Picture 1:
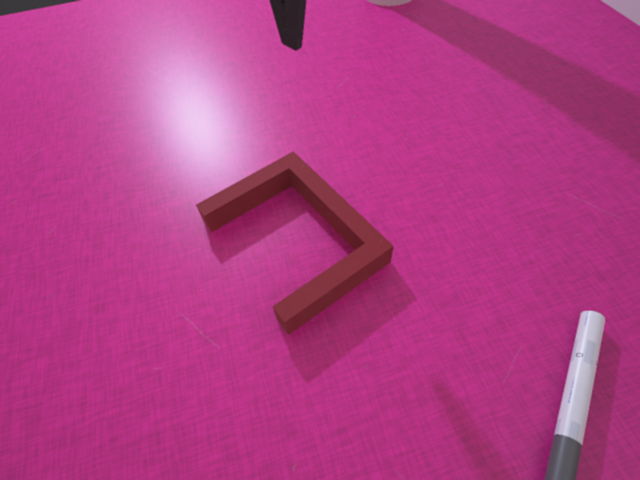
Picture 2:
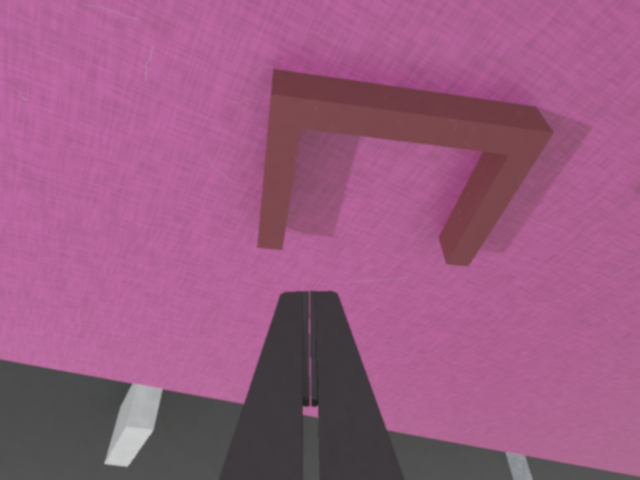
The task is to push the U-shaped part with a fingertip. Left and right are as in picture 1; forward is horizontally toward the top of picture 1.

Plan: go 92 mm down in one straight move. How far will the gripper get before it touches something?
All the way
